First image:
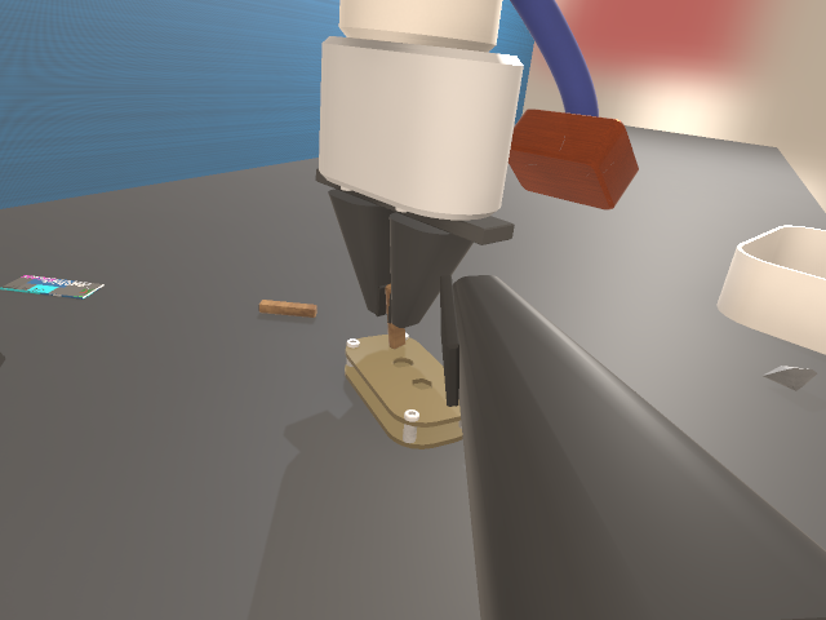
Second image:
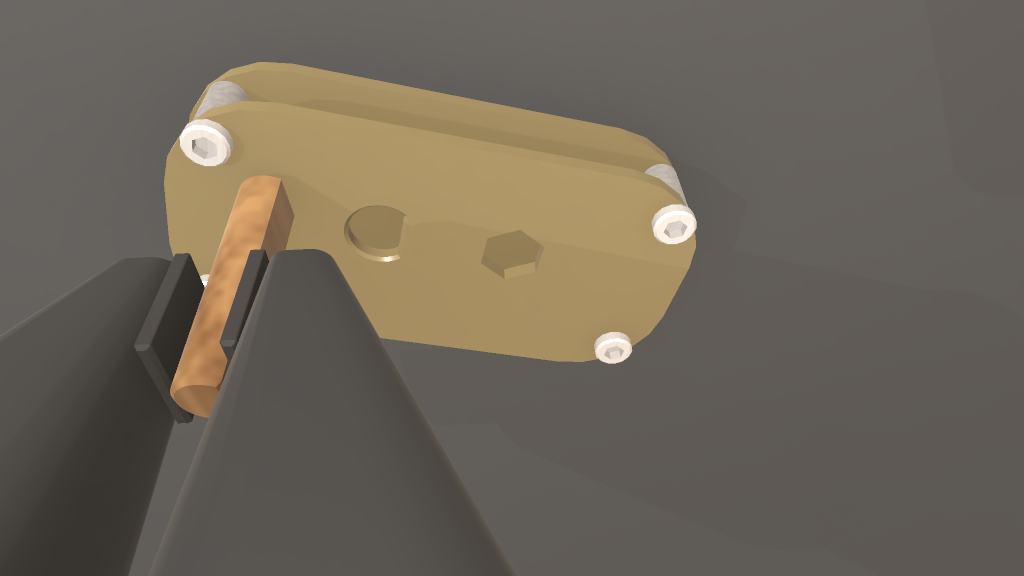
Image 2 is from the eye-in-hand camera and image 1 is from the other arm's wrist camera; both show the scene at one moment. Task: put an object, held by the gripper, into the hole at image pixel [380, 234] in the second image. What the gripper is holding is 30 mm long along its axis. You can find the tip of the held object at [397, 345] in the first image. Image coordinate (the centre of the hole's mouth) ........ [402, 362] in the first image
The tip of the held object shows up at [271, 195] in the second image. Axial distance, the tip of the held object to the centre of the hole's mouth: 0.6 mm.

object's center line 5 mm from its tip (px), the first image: [396, 336]
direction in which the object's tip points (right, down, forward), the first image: [0.03, 0.89, 0.46]
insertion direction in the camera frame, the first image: [-0.10, 0.90, 0.41]
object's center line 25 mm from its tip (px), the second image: [221, 362]
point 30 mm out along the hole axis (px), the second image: [354, 417]
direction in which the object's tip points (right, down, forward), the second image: [0.01, -0.78, 0.63]
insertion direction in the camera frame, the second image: [-0.04, -0.68, 0.73]
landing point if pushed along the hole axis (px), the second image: [272, 192]
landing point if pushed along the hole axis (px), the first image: [397, 346]
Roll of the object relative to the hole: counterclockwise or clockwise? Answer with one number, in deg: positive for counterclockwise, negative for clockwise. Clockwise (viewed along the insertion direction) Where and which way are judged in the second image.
+15.5
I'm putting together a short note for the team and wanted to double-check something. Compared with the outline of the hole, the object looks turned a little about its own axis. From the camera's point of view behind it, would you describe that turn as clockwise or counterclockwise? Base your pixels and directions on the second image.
Counterclockwise
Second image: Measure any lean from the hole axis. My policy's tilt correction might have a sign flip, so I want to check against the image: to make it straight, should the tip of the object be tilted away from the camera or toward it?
The tip should be tilted away from the camera.
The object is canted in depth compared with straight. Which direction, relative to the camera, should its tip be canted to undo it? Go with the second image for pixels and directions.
Away from the camera
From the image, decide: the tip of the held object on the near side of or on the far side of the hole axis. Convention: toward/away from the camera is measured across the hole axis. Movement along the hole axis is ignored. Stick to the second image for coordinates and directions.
near side
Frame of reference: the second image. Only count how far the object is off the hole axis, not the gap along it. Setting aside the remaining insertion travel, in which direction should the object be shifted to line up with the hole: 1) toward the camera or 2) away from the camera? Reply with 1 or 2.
2
